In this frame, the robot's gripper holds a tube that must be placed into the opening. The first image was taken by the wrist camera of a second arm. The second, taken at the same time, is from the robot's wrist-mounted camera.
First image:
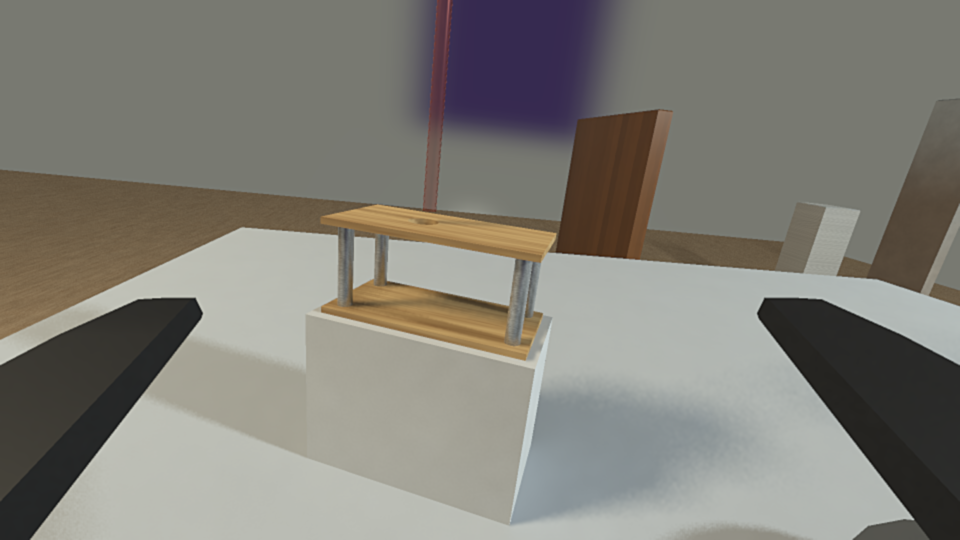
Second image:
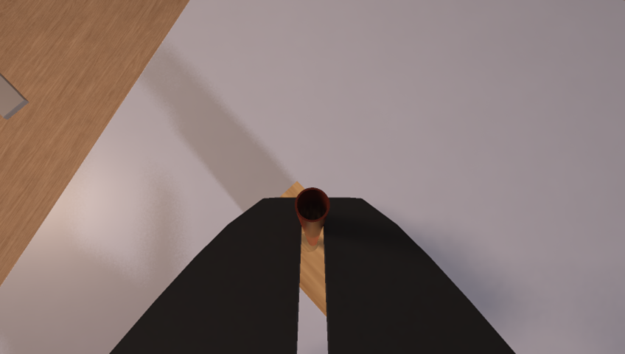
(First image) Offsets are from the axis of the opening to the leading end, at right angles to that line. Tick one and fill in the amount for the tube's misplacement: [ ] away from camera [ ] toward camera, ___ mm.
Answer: Away from camera, 0.8 mm

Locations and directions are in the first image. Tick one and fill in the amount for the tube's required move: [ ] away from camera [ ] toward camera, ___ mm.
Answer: Toward camera, 0.8 mm

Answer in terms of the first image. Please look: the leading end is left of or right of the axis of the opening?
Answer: right

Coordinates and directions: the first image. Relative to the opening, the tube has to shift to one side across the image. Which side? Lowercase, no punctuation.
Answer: left

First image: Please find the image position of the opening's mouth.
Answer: (423, 221)

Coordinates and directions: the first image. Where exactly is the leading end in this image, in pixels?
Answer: (429, 210)

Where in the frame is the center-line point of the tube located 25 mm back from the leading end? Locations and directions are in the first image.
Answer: (435, 132)

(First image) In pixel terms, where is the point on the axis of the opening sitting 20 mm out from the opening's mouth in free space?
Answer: (427, 159)

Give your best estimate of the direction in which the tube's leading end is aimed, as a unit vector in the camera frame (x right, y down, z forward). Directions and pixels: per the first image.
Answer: [-0.11, 0.95, 0.29]

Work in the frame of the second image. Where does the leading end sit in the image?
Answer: (312, 241)

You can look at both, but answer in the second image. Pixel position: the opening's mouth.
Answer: (308, 241)

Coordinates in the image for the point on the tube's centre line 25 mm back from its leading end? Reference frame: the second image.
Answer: (312, 238)

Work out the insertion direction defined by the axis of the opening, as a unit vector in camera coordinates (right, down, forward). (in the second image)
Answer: [0.00, 0.24, 0.97]

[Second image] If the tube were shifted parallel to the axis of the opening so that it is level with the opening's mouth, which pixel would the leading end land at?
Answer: (312, 241)

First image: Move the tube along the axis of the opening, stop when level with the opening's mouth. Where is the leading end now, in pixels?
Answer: (428, 221)

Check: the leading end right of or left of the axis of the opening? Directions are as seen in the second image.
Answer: right
